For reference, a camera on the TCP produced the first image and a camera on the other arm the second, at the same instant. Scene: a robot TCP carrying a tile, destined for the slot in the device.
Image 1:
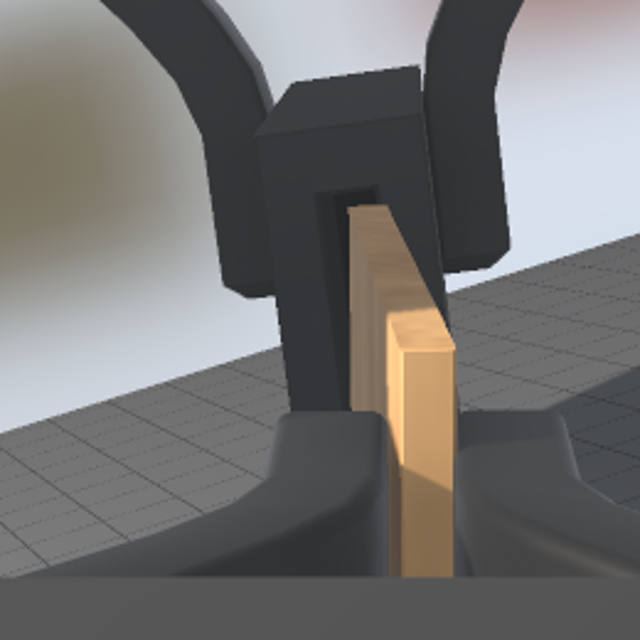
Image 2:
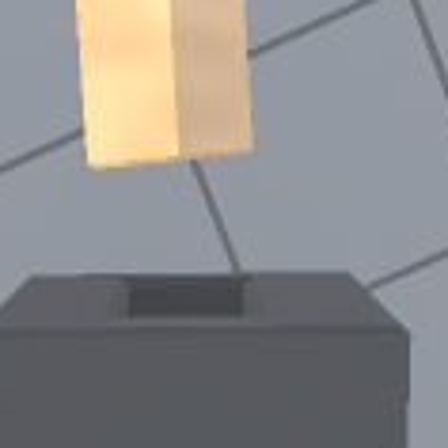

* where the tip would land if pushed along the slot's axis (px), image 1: x=370, y=349

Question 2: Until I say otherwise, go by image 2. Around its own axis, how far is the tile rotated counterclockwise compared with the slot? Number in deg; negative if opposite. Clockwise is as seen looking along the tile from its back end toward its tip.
-7
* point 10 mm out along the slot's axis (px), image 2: x=188, y=46

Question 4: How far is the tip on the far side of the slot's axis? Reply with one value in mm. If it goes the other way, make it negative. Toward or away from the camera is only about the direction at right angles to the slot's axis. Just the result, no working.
-0.3
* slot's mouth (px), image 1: x=367, y=353
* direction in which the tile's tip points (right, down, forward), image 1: [0.02, -0.26, 0.96]
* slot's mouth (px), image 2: x=185, y=294

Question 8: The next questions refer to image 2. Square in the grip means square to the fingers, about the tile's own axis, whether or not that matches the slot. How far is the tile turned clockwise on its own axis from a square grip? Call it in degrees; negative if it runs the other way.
0
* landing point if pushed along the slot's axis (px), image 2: x=177, y=295
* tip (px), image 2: x=178, y=160
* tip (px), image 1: x=369, y=360

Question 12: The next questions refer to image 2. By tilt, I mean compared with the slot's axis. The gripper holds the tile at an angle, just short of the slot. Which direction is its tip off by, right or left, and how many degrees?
Right, 4 degrees
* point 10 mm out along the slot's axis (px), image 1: x=364, y=374
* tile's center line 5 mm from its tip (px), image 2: x=170, y=35
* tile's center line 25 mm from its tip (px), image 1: x=386, y=423

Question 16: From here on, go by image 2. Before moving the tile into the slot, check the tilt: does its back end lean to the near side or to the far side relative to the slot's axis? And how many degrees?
1° to the far side

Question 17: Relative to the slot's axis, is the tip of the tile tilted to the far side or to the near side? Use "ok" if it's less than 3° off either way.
ok
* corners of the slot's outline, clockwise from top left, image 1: x=318, y=197, x=374, y=189, x=413, y=503, x=359, y=509

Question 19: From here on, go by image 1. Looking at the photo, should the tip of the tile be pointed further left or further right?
It should be pointed further right.

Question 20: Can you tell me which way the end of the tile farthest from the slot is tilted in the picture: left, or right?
Right
